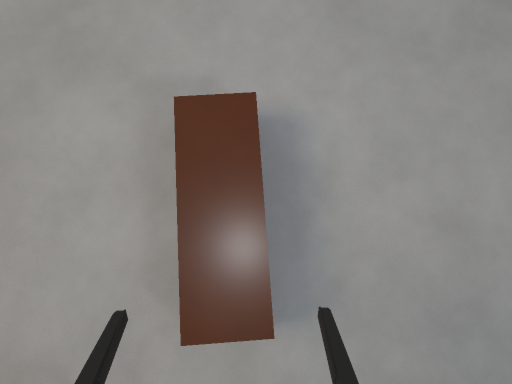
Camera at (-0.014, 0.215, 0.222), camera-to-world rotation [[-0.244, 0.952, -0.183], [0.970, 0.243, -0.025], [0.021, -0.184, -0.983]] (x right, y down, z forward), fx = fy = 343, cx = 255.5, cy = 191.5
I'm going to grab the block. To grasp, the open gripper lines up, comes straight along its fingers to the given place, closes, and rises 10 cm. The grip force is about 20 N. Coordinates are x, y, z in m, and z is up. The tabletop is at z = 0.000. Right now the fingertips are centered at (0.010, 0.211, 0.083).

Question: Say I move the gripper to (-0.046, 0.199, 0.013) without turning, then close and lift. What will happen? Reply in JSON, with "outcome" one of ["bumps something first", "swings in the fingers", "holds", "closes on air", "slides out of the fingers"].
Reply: {"outcome": "holds"}
